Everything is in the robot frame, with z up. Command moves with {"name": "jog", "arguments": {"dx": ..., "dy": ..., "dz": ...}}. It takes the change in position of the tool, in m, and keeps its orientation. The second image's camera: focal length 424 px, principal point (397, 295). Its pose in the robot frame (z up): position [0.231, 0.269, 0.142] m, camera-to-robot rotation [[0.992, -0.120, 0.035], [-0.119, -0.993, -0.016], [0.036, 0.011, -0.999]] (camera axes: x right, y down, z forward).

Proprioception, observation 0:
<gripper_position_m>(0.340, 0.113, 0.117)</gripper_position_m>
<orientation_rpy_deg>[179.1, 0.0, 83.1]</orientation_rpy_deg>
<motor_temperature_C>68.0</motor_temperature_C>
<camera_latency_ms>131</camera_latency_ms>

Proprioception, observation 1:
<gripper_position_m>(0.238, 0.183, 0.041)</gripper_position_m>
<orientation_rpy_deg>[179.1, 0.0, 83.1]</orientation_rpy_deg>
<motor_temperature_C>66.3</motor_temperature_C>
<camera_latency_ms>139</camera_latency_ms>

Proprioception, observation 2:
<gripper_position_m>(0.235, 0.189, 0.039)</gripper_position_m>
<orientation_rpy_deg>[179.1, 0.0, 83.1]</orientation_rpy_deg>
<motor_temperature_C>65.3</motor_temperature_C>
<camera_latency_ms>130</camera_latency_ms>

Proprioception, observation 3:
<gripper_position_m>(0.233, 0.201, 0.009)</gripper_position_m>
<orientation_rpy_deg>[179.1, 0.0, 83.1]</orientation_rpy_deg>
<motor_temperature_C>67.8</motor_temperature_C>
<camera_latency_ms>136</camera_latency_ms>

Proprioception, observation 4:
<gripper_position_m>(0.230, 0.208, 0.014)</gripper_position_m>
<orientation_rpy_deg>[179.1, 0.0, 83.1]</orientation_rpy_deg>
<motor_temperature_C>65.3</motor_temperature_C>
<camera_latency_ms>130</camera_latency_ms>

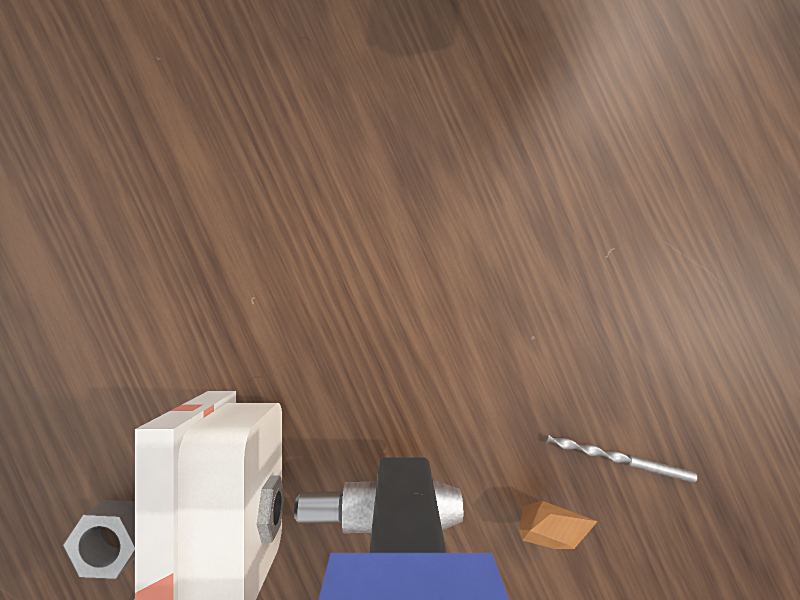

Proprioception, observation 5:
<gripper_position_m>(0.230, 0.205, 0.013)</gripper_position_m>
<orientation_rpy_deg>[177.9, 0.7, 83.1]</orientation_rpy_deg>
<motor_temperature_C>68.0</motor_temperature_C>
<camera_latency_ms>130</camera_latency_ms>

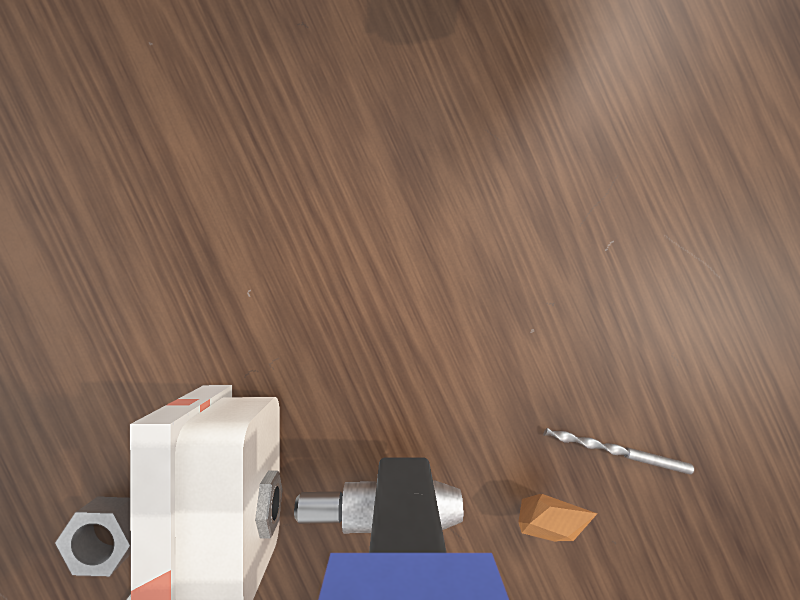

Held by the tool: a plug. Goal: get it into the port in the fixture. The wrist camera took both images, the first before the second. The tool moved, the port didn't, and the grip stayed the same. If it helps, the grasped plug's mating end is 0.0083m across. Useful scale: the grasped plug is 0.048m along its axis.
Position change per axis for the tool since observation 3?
(-0.003, 0.004, 0.004)
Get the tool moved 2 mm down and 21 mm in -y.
{"name": "jog", "arguments": {"dx": 0.000, "dy": -0.021, "dz": -0.002}}
